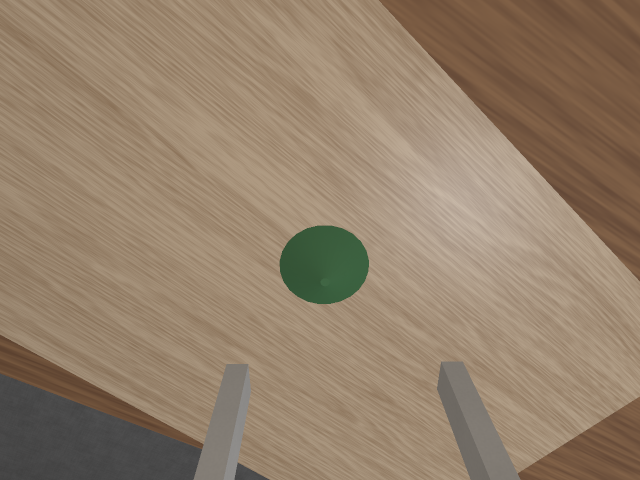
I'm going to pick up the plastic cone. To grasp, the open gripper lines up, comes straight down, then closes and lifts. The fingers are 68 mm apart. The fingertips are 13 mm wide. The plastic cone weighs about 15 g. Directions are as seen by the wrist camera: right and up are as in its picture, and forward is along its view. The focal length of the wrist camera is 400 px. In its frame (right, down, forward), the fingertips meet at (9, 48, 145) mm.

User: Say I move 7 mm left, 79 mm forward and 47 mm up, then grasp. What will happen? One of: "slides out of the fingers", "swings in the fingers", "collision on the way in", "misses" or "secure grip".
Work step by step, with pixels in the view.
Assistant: Open fingertips: (262, 243) and (383, 242)
Their height above the table: 14 mm
Way in: clear.
Between the pads: nothing. They close 5 mm short of it.
Answer: misses

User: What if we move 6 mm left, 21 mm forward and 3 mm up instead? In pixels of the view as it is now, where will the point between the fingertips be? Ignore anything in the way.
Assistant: (327, 348)

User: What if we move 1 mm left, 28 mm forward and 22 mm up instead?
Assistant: (337, 300)
